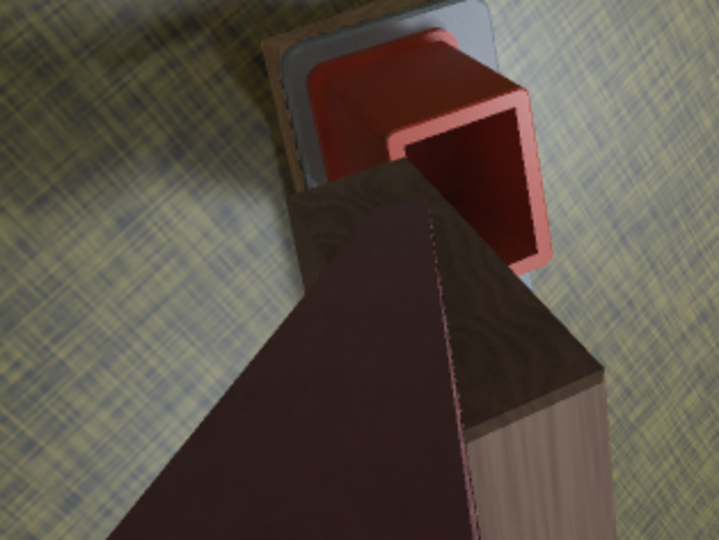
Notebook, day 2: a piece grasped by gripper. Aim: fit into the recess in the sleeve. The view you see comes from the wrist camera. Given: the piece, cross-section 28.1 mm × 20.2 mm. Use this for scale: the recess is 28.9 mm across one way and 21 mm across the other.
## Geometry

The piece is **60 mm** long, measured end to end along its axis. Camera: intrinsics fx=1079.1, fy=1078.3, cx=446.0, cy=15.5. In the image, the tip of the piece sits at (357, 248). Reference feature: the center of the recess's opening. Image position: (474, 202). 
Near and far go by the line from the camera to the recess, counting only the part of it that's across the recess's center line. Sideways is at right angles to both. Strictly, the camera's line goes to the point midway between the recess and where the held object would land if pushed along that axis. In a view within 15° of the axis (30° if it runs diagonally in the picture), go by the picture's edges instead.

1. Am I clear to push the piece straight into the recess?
Not yet. Swing the piece's tail end 3° up in the image and 4° towards the camera, pivoting on its tip. Shift the piece 0.0189 m up in the image and 0.0113 m away from the camera. Then push it straight in.
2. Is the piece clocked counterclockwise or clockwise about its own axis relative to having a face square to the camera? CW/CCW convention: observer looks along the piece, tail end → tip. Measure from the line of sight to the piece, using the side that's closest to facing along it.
Clockwise
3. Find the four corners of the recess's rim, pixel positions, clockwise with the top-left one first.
(403, 145), (515, 106), (538, 253), (432, 296)
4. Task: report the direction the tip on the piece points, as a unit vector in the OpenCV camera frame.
[-0.43, -0.31, 0.85]
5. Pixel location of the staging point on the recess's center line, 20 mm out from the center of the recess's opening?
(531, 250)
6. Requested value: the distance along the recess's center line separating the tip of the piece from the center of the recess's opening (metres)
0.0013 m
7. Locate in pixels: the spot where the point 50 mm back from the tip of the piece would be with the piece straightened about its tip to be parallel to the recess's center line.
(501, 418)
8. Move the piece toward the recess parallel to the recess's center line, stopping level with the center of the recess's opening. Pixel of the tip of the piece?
(354, 244)
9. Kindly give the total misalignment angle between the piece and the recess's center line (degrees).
5°
